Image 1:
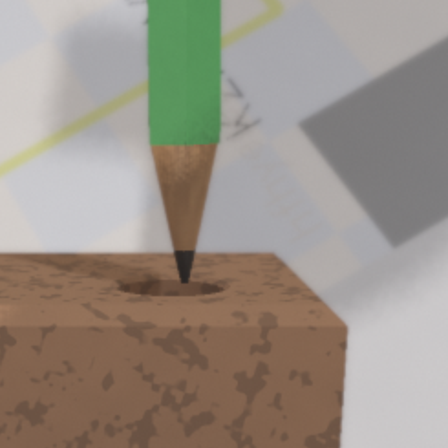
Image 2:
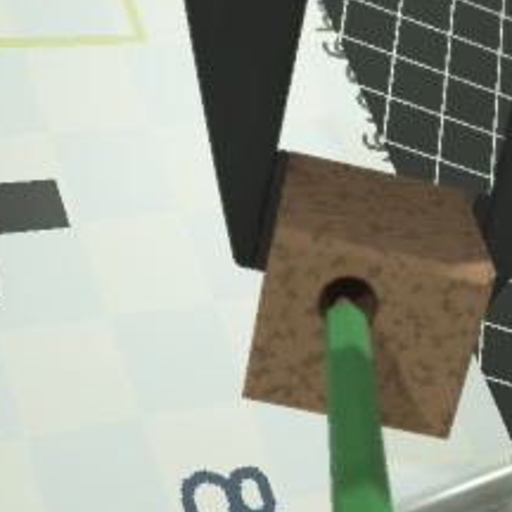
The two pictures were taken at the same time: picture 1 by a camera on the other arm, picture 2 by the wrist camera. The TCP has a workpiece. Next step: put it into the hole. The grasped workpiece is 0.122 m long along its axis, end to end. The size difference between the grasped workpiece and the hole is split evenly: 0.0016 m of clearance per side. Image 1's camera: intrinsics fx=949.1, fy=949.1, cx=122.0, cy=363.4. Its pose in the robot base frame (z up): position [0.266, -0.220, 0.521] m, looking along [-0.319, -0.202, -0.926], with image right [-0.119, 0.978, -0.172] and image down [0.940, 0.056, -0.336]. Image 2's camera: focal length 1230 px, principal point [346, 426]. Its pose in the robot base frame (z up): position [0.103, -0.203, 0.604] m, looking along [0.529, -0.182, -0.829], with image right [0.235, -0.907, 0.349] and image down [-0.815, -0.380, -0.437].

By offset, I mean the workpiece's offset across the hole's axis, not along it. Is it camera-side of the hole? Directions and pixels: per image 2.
Yes.
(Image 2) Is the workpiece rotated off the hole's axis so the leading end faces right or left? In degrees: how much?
Left, 1 deg
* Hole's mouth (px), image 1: [170, 284]
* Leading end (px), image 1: [184, 282]
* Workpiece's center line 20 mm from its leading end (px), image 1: [183, 55]
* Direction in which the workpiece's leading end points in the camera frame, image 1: [0.02, 0.96, 0.28]
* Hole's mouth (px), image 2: [348, 305]
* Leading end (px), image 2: [342, 297]
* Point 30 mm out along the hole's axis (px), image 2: [349, 373]
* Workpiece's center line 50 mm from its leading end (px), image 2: [353, 418]
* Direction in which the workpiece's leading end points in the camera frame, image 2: [-0.03, -0.41, 0.91]
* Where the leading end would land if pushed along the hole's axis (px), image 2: [342, 296]
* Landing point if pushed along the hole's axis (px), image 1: [184, 287]
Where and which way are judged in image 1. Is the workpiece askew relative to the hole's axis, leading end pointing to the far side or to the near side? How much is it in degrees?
Far side, 1 deg
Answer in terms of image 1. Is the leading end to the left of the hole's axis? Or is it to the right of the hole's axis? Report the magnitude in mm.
Right, 1 mm
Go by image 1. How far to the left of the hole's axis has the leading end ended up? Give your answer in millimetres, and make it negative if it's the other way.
-1
